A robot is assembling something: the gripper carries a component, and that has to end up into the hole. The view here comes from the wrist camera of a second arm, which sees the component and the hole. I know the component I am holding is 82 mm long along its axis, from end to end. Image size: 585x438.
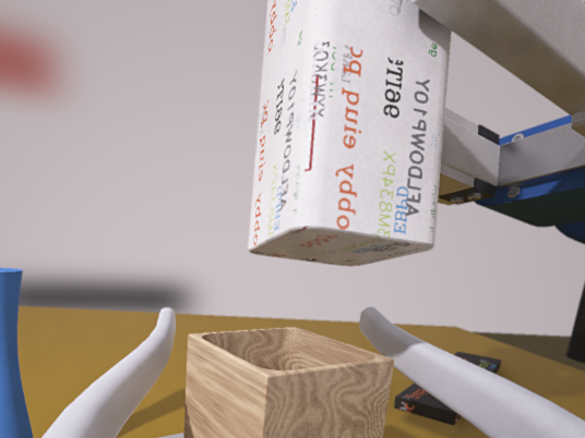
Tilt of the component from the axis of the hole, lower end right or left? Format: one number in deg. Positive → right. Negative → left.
1
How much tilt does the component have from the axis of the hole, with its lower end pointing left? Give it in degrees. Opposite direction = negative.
-1
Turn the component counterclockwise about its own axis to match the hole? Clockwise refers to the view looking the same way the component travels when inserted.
yes
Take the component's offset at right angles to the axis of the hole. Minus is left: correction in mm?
-10.5 mm
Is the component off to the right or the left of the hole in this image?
The right
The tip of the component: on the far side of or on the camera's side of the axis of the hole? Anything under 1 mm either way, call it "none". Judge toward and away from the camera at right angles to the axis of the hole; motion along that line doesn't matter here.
camera's side
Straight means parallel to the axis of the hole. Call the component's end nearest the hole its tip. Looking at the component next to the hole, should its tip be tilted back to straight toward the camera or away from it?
Its tip should be tilted back away from the camera.
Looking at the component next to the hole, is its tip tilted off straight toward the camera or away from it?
Its tip is tilted off toward the camera.
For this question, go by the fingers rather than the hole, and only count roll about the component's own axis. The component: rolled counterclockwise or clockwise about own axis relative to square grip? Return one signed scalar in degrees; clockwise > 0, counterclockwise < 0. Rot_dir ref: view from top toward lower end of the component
15
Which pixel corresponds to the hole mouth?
[284, 345]
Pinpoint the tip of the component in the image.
[331, 250]
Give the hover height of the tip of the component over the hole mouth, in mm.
29.3 mm
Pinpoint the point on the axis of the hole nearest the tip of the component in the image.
[293, 248]
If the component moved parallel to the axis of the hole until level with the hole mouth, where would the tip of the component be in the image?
[320, 353]
